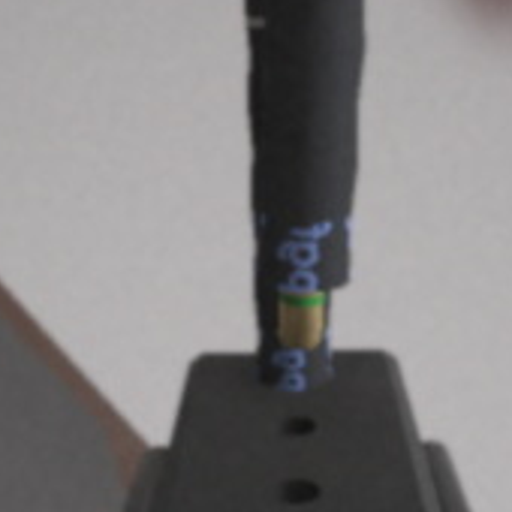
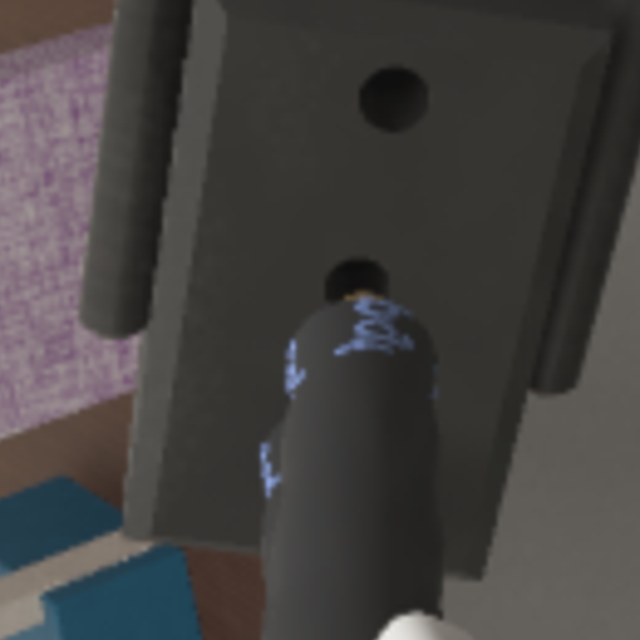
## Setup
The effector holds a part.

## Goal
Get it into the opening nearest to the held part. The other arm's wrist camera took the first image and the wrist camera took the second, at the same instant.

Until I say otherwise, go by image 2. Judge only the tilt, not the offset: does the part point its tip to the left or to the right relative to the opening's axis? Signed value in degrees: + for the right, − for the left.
3
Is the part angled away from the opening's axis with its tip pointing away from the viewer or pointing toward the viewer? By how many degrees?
Away, 3 degrees
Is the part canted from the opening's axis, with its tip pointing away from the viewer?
Yes
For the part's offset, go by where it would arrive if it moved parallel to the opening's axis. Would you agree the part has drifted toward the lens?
Yes
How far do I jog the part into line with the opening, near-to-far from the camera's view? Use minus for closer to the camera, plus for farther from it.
+4.0 mm
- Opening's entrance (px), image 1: (294, 425)
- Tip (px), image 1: (299, 343)
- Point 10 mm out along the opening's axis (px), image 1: (293, 346)
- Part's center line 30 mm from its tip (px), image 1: (312, 65)
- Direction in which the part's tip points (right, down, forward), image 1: [-0.04, 0.85, 0.53]
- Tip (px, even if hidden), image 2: (363, 316)
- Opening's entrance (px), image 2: (358, 288)
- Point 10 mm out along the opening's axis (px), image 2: (363, 353)
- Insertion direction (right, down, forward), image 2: [-0.03, -0.51, 0.86]
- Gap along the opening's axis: 11.8 mm
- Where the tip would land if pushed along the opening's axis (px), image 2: (357, 240)
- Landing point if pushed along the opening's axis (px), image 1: (301, 440)
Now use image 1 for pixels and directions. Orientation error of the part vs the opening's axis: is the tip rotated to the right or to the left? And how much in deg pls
Left, 3 degrees
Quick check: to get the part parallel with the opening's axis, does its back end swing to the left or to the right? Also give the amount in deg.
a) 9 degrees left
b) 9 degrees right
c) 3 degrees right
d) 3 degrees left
d
